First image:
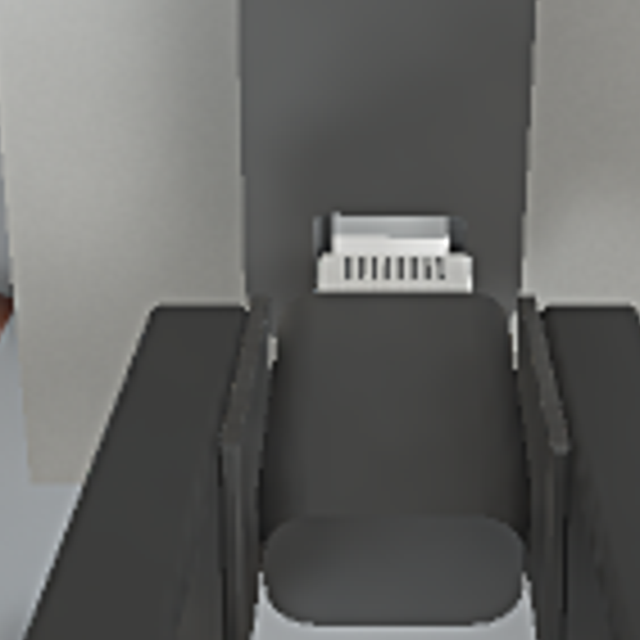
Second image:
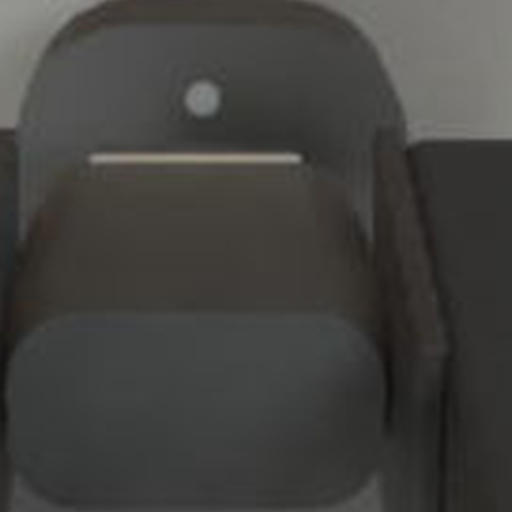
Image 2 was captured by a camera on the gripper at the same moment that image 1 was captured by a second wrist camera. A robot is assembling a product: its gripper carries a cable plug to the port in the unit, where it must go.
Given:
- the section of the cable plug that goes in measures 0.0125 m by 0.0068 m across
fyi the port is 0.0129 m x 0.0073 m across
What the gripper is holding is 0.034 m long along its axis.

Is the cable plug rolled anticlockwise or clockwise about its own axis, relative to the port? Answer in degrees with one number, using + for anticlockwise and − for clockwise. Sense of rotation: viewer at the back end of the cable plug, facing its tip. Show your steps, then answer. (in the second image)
Across its tip, its midline runs from [89, 211] to [301, 211]
Matched to the port, that would run from [89, 209] to [301, 213]
So it's rolled about 1° anticlockwise
Answer: +1
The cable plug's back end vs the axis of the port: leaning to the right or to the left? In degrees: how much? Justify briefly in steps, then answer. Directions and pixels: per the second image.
Tip at [195, 211]
30 mm back along its center line: [195, 382]
If it were straight, that would be at [195, 382]
The difference has a component of 0.0 px to the right
At about 21.94 px/mm, that's 0.0 / 21.94 = 0.0 mm
Its back end leans asin(0.0 / 30) = 0° that way
Answer: 0 degrees
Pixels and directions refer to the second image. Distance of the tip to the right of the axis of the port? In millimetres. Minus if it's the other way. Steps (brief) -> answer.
Tip at [195, 211], port at [200, 202]
Gap along the axis ≈ 4.7 mm
Pushed straight in, it lands at [195, 191]
Its miss has a component of 5.1 px to the left
Scale that way ≈ 16.38 px/mm
Offset = 5.1 / 16.38 = 0.3 mm
Answer: -0.3
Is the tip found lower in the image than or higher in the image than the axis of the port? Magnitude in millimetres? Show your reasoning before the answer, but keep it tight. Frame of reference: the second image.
Tip at [195, 211], port at [200, 202]
Gap along the axis ≈ 4.7 mm
Pushed straight in, it lands at [195, 191]
Its miss has a component of 11.4 px toward the top of the picture
Scale that way ≈ 16.23 px/mm
Offset = 11.4 / 16.23 = 0.7 mm
Answer: higher, 0.7 mm
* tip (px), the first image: [394, 288]
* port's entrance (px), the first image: [390, 252]
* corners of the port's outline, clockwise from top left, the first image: [315, 214], [466, 216], [464, 289], [315, 287]
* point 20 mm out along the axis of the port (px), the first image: [390, 389]
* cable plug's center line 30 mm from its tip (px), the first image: [394, 531]
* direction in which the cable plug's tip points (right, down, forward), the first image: [0.00, -0.37, 0.93]
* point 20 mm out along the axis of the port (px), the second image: [201, 300]
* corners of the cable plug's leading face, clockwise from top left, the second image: [89, 153], [301, 153], [301, 268], [89, 268]
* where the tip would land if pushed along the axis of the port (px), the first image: [394, 259]
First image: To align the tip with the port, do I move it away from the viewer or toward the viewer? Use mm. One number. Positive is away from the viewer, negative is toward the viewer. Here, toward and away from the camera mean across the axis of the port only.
-0.7
